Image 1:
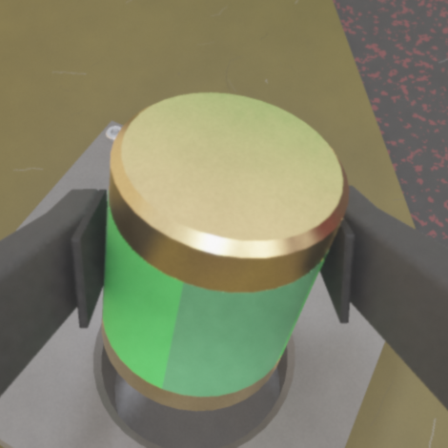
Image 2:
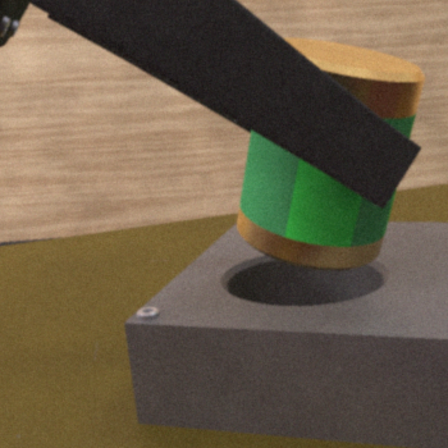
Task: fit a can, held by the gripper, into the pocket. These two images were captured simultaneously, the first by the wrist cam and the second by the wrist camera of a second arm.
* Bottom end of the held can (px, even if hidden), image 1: (193, 327)
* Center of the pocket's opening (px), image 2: (304, 275)

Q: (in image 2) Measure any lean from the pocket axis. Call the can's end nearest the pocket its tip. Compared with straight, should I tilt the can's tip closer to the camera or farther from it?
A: Closer to the camera.
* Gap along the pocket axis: 12 mm
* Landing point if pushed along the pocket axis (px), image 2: (309, 274)
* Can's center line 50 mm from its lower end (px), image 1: (224, 197)
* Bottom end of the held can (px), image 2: (307, 240)

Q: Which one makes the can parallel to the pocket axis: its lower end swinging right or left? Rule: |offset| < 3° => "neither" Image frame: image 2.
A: Right
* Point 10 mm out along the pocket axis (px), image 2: (303, 247)

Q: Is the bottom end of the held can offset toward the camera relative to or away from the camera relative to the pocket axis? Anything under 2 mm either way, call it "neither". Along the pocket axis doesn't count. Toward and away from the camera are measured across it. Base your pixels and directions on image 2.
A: neither
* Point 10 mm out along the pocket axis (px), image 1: (193, 336)

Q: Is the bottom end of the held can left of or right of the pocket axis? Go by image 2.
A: Right

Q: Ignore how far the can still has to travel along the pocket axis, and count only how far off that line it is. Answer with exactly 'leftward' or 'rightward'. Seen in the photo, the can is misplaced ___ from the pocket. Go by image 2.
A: rightward
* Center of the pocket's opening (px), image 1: (194, 349)
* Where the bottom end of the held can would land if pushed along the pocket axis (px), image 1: (194, 344)
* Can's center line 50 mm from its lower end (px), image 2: (338, 92)
